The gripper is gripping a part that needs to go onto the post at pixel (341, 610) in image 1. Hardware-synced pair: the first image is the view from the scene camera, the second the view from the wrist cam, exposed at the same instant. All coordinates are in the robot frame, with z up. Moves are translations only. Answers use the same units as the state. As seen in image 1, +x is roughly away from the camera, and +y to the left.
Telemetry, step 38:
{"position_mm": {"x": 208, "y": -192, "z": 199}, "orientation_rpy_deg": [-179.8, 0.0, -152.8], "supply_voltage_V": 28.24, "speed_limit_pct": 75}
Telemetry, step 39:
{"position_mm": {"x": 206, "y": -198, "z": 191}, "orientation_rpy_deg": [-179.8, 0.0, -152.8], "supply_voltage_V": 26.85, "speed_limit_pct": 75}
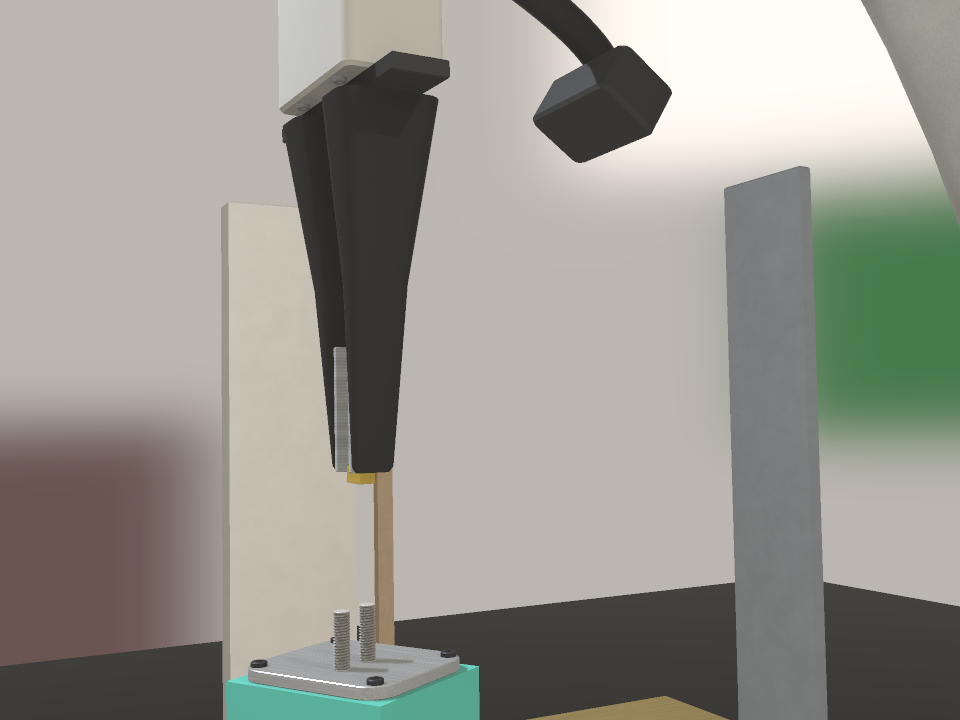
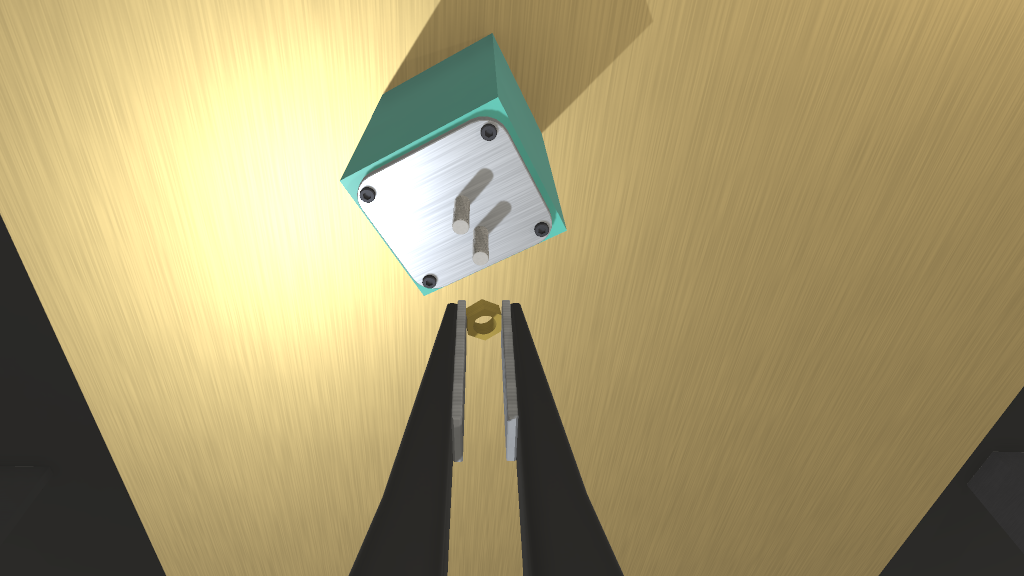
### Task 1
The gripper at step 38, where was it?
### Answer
{"x": 208, "y": -192, "z": 199}
